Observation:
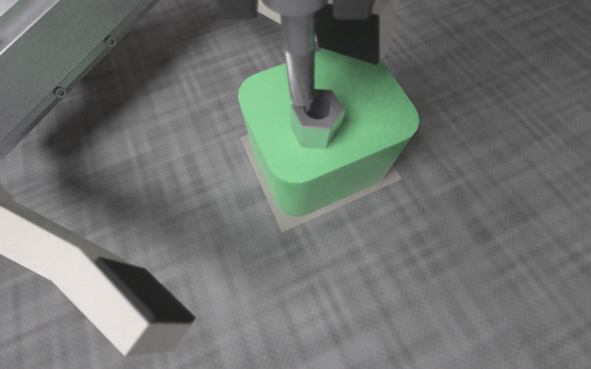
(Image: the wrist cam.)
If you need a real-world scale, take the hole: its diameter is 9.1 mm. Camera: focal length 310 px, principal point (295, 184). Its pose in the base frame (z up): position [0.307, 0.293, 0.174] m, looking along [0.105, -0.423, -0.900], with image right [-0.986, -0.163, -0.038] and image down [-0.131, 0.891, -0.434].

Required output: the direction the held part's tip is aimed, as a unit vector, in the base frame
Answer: [0.01, -0.14, -0.99]

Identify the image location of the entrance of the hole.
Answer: (317, 107)

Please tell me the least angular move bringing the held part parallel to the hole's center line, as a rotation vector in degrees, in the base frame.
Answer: [4, -2, 0]

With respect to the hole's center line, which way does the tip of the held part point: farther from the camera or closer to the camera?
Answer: Farther

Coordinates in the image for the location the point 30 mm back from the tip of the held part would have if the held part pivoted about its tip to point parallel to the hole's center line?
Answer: (304, 10)

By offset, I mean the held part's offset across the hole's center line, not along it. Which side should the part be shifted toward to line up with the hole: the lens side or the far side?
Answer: the lens side

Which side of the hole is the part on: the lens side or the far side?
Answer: the far side

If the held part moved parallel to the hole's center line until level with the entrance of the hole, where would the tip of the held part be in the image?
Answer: (301, 102)

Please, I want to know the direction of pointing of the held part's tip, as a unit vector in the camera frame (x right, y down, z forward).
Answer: [0.05, 0.31, 0.95]

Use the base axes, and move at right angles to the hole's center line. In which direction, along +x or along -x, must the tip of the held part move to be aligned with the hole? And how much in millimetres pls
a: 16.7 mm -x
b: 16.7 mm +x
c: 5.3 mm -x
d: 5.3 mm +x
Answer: c

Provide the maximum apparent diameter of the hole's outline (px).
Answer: 28 px

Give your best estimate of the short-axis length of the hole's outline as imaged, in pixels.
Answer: 24 px

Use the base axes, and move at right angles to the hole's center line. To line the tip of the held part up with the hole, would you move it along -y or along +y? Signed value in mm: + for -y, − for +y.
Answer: -0.9

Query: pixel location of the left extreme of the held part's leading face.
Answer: (289, 94)

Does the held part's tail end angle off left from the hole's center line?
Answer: Yes

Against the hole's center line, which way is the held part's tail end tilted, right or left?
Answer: Left

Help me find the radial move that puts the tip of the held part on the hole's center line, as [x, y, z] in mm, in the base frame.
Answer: [-5.3, 0.9, -0.3]
